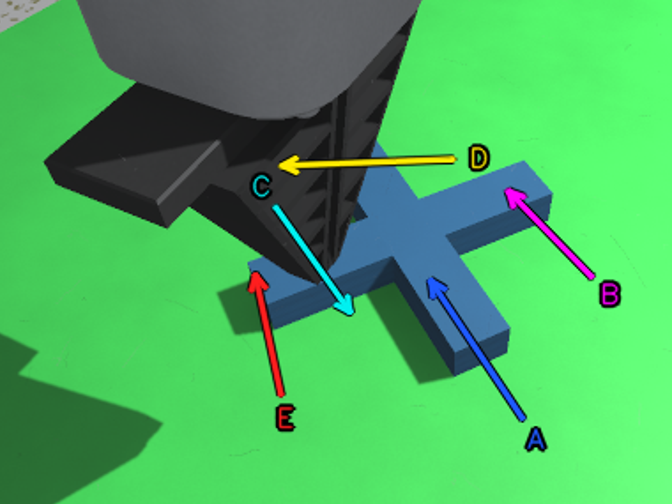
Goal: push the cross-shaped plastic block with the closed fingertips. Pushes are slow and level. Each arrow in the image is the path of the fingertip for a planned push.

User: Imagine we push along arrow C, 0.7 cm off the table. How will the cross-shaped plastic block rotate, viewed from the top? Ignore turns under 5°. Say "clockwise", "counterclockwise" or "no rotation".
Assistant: counterclockwise
